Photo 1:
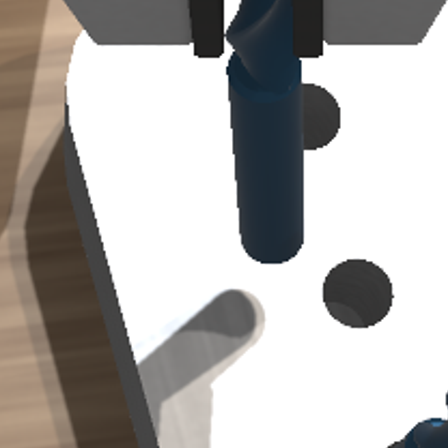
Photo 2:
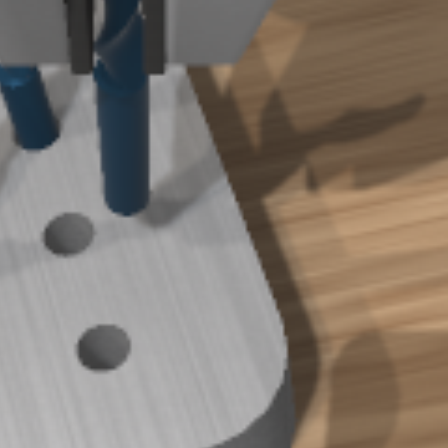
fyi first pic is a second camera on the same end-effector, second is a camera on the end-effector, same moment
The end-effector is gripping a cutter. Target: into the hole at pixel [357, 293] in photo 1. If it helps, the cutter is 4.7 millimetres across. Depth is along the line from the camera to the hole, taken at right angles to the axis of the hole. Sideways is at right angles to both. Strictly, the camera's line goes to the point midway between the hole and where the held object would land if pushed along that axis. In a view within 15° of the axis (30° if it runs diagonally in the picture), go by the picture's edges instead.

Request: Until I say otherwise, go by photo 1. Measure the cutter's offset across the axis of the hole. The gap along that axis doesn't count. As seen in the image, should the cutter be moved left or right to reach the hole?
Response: Right

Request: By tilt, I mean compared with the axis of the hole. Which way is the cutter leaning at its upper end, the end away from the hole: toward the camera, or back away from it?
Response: Back away from it

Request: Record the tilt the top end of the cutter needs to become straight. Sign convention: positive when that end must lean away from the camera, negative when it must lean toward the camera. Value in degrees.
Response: -5.1°

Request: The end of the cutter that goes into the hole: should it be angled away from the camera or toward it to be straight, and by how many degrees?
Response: Away from the camera, 5.1°

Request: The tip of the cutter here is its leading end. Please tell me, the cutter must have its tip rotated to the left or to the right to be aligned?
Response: To the left.

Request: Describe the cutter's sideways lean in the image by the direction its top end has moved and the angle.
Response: Left, 10.8°
